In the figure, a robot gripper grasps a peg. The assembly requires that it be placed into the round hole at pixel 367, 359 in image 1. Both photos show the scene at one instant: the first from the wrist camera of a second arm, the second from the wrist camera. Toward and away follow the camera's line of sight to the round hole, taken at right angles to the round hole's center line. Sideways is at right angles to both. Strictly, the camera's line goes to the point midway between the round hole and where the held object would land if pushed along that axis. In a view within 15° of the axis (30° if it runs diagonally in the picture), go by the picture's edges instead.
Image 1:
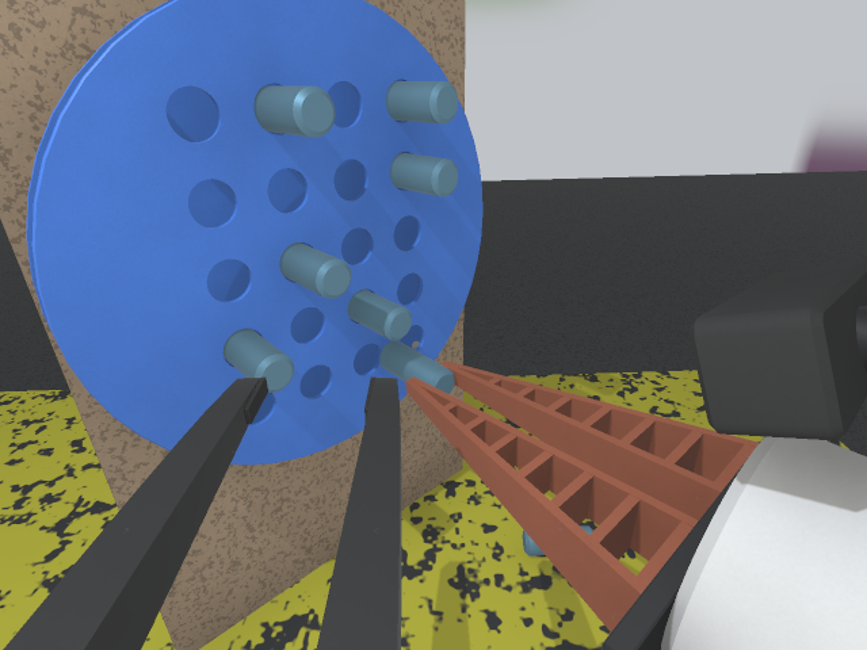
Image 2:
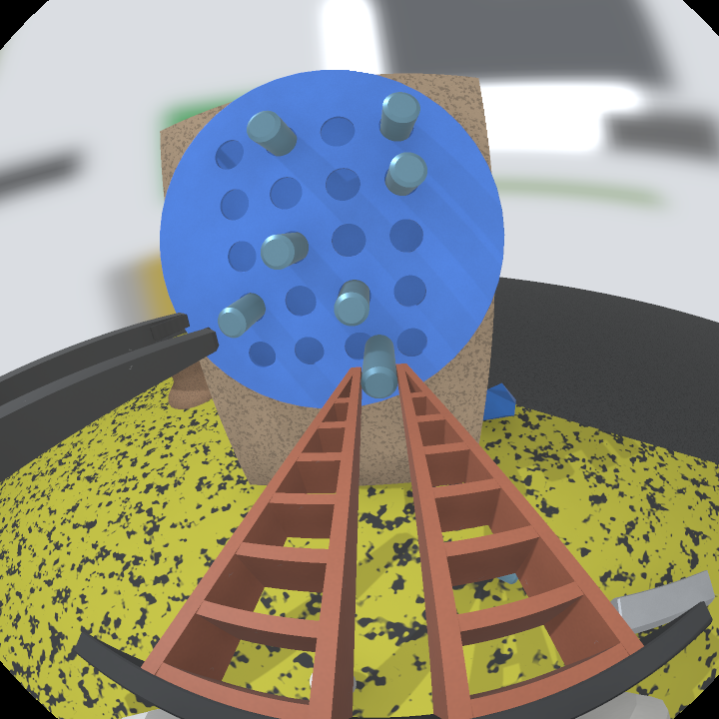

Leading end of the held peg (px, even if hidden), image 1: [390, 353]
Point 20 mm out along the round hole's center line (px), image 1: [392, 375]
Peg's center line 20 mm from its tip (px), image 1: [415, 368]
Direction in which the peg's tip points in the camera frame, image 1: [-0.65, -0.32, 0.69]
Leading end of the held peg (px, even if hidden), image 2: [379, 346]
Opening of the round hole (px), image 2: [360, 346]
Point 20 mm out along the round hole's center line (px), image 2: [358, 362]
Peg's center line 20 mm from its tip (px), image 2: [379, 363]
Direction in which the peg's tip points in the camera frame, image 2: [0.04, -0.41, 0.91]
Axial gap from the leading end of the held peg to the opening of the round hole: 4 mm
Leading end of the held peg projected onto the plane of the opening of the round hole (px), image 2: [379, 343]
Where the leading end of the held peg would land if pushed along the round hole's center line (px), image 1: [384, 350]
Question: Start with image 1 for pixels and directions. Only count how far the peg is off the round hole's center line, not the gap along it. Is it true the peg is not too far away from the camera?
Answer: No
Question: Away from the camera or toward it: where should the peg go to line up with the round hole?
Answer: Toward it
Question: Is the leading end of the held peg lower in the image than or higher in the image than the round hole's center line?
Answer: Higher
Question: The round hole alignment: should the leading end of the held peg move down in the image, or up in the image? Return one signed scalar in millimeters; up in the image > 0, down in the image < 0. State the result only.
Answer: -8
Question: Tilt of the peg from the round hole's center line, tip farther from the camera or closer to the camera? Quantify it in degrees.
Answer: 1.3 degrees farther
